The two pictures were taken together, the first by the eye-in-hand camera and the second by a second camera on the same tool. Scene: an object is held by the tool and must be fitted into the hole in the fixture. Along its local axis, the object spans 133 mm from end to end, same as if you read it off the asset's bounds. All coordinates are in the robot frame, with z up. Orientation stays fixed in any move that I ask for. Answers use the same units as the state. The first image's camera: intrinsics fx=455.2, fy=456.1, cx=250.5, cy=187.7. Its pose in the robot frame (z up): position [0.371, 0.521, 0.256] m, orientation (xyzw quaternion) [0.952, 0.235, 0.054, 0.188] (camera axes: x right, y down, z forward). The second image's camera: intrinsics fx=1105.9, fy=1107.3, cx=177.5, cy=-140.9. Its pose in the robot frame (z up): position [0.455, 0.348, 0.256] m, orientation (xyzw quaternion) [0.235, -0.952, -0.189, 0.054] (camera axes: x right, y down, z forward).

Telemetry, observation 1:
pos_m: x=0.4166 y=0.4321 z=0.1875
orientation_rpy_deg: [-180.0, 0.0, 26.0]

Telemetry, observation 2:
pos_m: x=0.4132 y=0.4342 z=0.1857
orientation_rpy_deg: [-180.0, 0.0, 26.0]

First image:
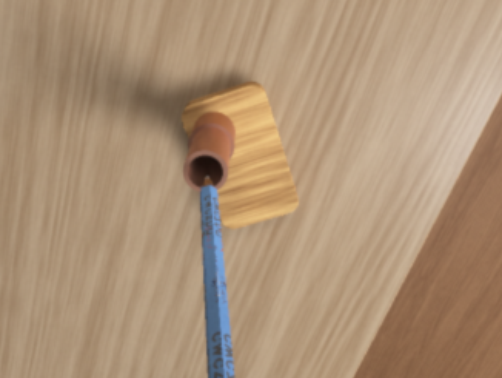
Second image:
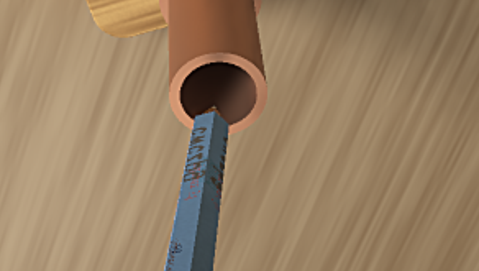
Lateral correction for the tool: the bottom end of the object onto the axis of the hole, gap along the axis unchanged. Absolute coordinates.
x=0.4121 y=0.4338 z=0.1857

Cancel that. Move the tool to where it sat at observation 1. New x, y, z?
x=0.4166 y=0.4321 z=0.1875
